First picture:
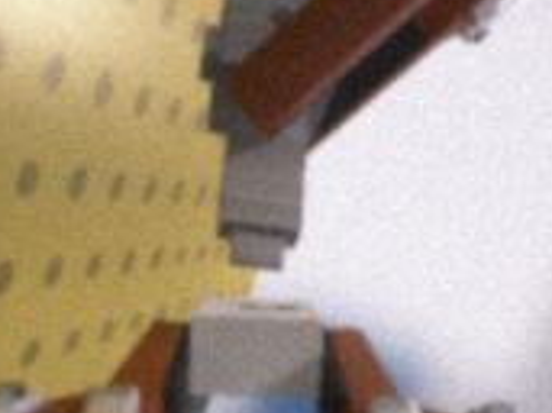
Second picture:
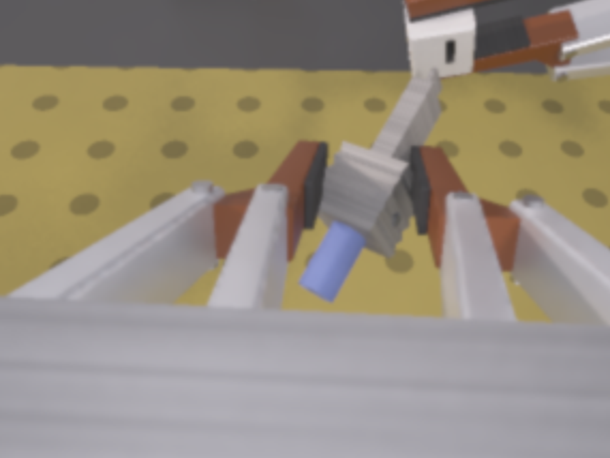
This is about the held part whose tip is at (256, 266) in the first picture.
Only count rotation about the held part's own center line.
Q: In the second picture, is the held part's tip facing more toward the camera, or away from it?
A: away
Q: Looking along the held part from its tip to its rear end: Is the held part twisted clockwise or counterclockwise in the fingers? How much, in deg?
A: clockwise, 19°
